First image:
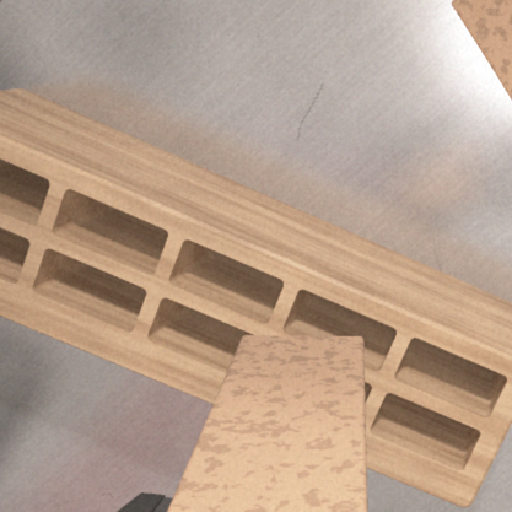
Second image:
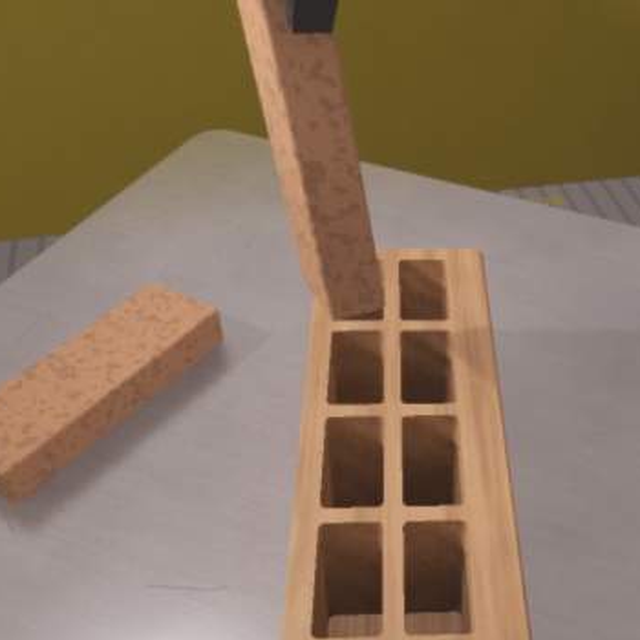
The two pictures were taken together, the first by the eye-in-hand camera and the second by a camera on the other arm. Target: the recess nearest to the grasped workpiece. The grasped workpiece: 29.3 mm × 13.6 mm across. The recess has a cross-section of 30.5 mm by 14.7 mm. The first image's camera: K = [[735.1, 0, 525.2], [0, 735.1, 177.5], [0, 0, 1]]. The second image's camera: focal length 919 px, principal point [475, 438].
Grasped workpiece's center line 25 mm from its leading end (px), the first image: [294, 404]
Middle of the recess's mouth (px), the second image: [356, 365]
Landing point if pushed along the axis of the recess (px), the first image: [331, 319]
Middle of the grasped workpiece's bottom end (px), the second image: [343, 292]
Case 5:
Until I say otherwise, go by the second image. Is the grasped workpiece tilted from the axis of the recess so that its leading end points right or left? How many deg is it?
8° right
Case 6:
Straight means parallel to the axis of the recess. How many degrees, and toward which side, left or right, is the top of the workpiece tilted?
8 degrees, left
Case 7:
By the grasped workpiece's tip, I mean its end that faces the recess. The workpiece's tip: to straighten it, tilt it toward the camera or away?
Away, by 12°.
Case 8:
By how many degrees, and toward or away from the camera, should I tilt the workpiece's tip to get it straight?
12 degrees, away from the camera.
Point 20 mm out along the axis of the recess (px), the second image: [353, 305]
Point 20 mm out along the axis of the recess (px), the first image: [319, 361]
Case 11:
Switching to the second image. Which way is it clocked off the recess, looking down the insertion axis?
Counterclockwise
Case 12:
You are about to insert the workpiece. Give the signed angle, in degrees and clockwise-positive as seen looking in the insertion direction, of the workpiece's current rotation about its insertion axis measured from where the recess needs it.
-19°
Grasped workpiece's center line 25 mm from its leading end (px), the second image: [322, 194]
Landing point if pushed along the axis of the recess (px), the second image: [348, 374]
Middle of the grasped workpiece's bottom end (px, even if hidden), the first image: [302, 360]
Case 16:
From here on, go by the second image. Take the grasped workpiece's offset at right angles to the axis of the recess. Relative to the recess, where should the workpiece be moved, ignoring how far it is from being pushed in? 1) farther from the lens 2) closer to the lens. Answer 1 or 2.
1
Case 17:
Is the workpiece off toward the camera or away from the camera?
toward the camera
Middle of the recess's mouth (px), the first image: [339, 330]
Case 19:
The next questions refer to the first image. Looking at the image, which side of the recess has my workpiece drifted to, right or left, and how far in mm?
Left, 2 mm
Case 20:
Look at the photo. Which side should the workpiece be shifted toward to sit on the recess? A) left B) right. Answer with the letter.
B
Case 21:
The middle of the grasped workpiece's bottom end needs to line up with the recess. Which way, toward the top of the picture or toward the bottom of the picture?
Down
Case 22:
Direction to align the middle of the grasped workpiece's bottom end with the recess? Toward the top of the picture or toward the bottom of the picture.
Down
